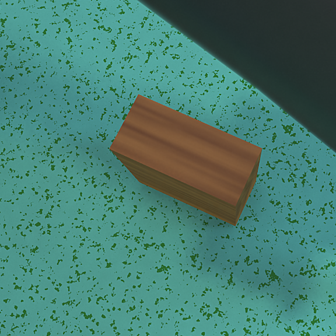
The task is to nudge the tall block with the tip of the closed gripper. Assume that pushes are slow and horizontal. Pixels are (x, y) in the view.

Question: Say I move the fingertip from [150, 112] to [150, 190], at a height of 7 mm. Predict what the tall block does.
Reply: It slides, and turns counterclockwise by about 35° (seen from above).
